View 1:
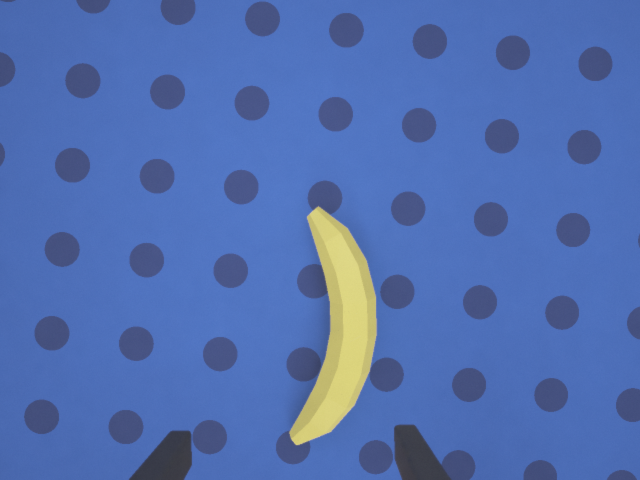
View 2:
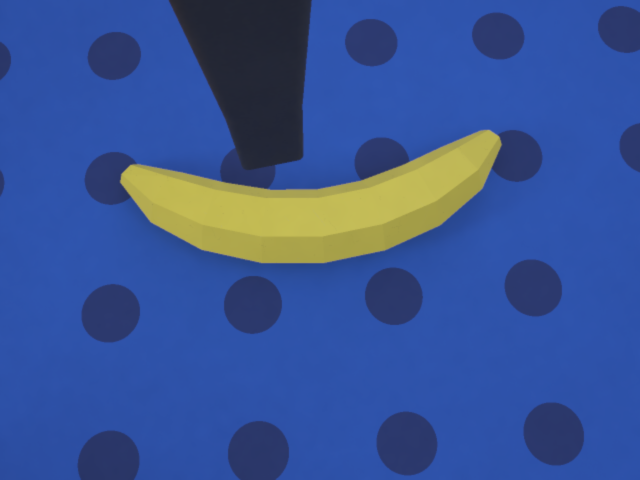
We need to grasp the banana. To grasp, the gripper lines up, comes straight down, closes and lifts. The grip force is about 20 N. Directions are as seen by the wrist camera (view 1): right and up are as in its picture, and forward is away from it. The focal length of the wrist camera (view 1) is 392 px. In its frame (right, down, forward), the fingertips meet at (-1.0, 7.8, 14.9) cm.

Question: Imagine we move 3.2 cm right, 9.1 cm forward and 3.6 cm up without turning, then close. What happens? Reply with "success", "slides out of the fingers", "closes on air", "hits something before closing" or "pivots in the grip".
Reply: closes on air

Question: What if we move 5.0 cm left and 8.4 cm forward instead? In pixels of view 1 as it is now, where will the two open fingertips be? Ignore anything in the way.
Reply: (153, 373) and (282, 370)

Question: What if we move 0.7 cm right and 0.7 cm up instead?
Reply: (209, 431) and (412, 425)

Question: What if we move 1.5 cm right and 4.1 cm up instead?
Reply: (231, 342) and (434, 337)

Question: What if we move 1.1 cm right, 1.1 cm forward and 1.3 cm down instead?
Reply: (227, 466) and (415, 461)

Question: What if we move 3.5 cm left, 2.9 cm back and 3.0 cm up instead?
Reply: (47, 400) and (299, 394)

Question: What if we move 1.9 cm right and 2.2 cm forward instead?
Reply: (250, 421) and (427, 417)

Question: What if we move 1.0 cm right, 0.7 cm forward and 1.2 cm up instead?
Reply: (222, 410) and (416, 405)
